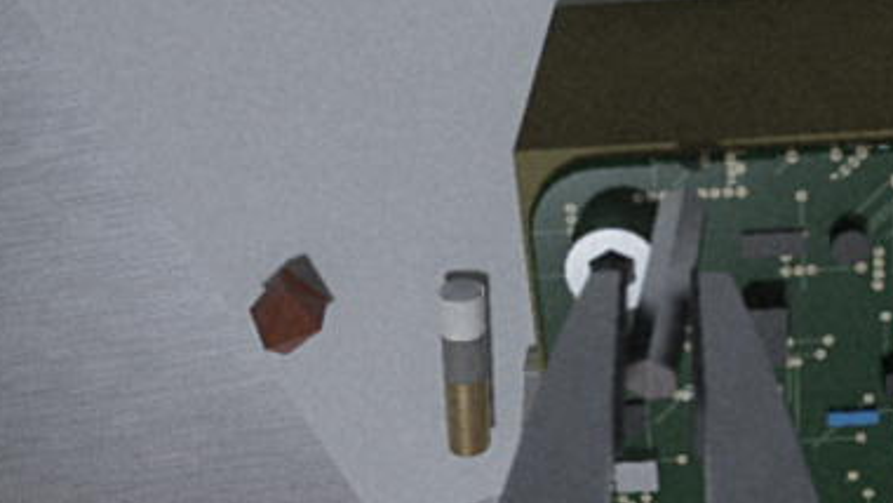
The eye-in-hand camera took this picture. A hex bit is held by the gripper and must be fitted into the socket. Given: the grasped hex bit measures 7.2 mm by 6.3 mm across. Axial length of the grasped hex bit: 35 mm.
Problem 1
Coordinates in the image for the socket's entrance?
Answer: (612, 271)

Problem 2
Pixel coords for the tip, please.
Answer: (684, 205)

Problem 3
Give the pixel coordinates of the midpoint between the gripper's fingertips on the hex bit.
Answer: (659, 294)

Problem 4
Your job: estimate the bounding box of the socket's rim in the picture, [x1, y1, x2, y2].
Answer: [587, 248, 636, 293]

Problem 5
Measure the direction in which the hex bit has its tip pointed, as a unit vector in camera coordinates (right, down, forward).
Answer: [0.13, -0.49, 0.86]

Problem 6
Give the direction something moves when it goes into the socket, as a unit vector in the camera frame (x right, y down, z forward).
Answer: [0.00, -0.38, 0.92]

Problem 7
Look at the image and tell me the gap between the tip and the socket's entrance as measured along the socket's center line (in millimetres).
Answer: 2.2

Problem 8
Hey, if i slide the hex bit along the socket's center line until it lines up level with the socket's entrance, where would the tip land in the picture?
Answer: (684, 198)

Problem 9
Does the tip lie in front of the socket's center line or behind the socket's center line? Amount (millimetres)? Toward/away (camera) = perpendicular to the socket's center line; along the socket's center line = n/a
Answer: 12.1 mm in front

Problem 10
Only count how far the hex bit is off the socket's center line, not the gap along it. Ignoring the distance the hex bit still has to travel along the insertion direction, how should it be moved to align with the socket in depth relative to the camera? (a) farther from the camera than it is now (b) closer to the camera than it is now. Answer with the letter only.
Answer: a

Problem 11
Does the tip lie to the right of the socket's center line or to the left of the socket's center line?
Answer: Right

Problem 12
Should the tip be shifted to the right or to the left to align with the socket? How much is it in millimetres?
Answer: 10.2 mm left

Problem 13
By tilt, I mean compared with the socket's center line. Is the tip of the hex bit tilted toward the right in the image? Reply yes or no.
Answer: yes

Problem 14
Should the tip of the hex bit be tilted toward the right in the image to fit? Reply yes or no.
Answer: no

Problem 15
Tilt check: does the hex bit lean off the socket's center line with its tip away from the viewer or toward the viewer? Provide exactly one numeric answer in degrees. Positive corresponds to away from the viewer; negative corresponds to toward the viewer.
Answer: -8
